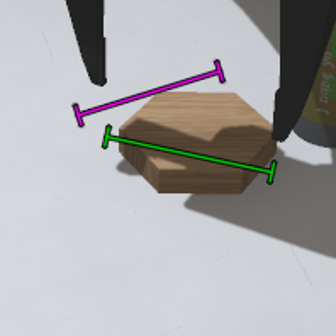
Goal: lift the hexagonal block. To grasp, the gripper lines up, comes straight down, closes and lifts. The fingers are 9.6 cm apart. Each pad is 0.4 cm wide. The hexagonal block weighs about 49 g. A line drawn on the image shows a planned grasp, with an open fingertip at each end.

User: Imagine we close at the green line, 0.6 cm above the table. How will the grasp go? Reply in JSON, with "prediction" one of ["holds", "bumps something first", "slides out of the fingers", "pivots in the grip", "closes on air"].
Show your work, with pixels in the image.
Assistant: Open fingertips: [106, 136] and [271, 172]
Way in: clear.
The fingers overlap it by 1.0 cm from their tips.
Width at the pads: 7.7 cm
Once gripped, the pads press on it about 10° from head-on.
Weight: about 49 g
Center of mass: [198, 140], 1.3 cm horizontally from the middle of where it's gripped
The pads can hold that.
Answer: {"prediction": "holds"}
